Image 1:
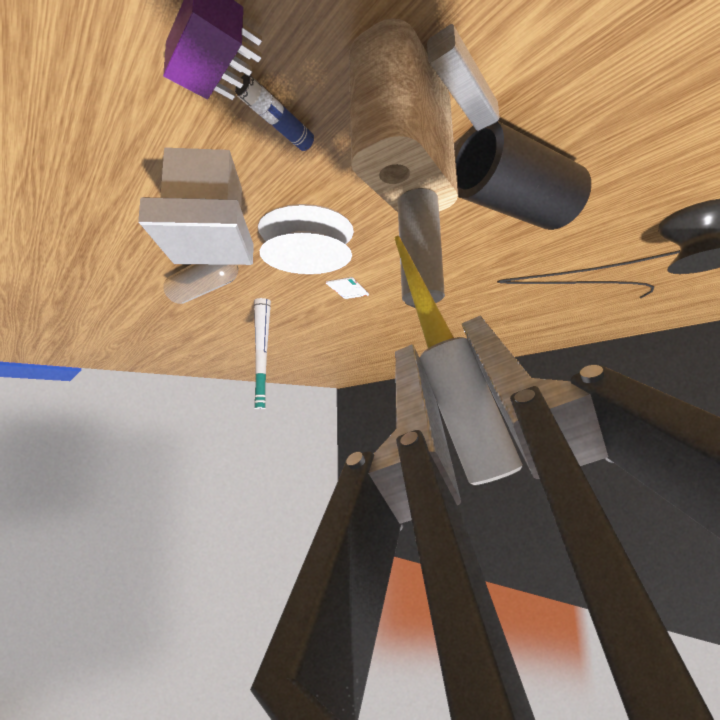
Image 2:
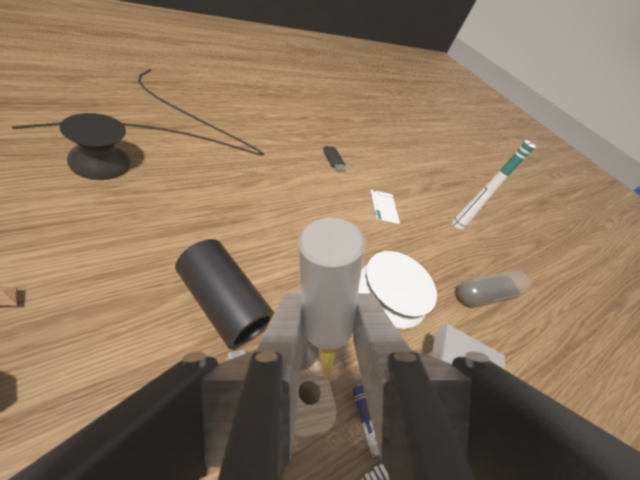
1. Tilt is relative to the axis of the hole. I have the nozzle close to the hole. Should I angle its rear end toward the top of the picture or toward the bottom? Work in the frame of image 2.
Bottom
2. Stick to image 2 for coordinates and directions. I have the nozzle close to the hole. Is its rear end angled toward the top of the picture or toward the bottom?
Top
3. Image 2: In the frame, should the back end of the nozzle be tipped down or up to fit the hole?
down
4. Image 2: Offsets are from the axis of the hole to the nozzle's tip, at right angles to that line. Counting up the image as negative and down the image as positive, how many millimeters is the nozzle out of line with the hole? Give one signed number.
+3 mm
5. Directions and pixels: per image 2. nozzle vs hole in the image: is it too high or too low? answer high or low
low
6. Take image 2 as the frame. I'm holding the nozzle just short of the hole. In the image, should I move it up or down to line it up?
up
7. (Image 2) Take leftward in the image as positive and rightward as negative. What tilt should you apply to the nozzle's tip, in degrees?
18°
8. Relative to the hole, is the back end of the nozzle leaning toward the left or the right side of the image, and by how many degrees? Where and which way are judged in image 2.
Toward the left side, 18 degrees
